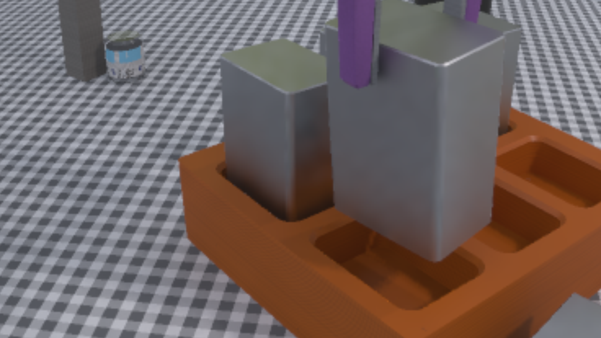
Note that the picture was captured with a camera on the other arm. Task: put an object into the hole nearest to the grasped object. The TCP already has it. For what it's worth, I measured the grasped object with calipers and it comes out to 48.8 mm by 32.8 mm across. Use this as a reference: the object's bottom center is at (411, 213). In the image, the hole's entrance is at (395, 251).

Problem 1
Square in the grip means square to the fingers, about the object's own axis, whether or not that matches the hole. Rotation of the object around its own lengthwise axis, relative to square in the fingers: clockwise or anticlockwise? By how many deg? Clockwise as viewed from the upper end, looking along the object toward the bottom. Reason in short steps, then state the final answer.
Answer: Across its bottom, its midline runs from (363, 188) to (465, 241)
Square in the fingers, that would run from (367, 186) to (460, 244)
So it's rolled about 5° anticlockwise
Answer: 5° anticlockwise
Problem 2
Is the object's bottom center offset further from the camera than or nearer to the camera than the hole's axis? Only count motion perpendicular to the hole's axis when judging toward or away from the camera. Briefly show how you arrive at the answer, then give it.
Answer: Bottom at (411, 213), hole at (395, 251)
Gap along the axis ≈ 12.9 mm
Pushed straight in, it lands at (409, 243)
Its miss has a component of 9.2 px further from the camera
Scale that way ≈ 1.61 px/mm
Offset = 9.2 / 1.61 = 5.7 mm
Answer: further
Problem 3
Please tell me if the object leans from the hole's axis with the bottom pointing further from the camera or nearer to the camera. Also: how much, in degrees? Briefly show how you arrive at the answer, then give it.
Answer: If it were straight, the object would be seen about 57° from end-on
It's seen about 53° from end-on
Its upper end leans 57 - 53 = 4° nearer to the camera, so its bottom points further from the camera
Answer: 4° further
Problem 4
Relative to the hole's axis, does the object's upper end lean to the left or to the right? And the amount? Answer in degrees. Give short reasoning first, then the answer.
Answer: Bottom at (411, 213)
50 mm back along its center line: (412, 87)
If it were straight, that would be at (422, 84)
The difference has a component of 9.2 px to the left
At about 3.12 px/mm, that's 9.2 / 3.12 = 2.9 mm
Its upper end leans asin(2.9 / 50) = 3° that way, so its bottom points to the right
Answer: 3° left
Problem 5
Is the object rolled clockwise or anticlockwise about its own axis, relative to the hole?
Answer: anticlockwise
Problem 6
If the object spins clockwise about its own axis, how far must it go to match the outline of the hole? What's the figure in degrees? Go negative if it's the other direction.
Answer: 5
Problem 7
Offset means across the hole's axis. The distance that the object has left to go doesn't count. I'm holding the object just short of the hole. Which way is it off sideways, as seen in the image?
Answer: Right.
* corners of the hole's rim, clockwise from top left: (308, 236), (384, 202), (486, 266), (409, 311)
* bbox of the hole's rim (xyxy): [308, 202, 486, 311]
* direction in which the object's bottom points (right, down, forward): [-0.03, 0.81, 0.59]
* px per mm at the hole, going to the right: 2.8
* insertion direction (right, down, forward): [-0.09, 0.84, 0.54]
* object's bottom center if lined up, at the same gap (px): (397, 221)
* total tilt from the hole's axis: 5°
